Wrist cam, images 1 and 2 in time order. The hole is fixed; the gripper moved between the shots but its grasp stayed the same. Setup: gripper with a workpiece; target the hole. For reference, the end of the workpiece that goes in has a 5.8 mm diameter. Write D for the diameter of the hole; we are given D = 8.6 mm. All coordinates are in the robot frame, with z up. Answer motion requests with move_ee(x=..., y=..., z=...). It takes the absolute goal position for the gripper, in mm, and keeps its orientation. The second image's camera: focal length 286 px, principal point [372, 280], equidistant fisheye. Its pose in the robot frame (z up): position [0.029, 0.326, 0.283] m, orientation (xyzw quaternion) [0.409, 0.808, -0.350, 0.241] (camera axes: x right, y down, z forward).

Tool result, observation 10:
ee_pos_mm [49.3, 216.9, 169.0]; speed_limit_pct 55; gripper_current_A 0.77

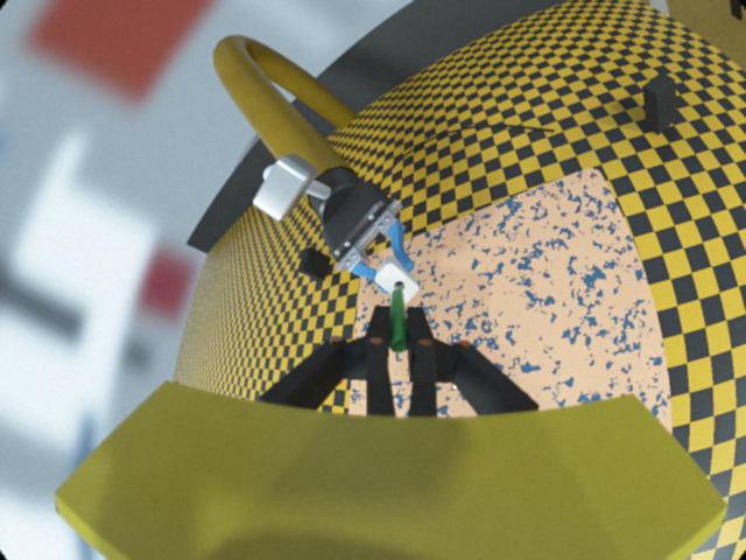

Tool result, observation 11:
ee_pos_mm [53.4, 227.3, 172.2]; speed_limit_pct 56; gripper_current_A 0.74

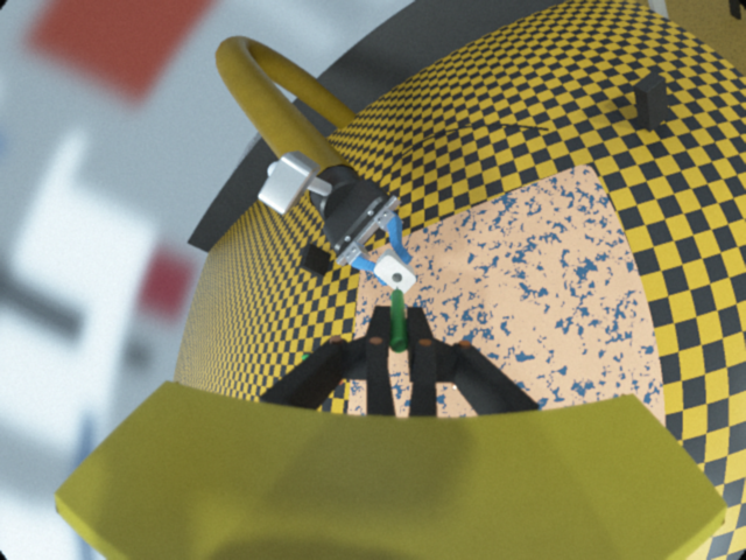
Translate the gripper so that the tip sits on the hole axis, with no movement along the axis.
move_ee(x=52.2, y=227.1, z=172.9)
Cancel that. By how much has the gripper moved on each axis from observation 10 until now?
[4.1, 10.4, 3.2]
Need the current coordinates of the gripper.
[53.4, 227.3, 172.2]
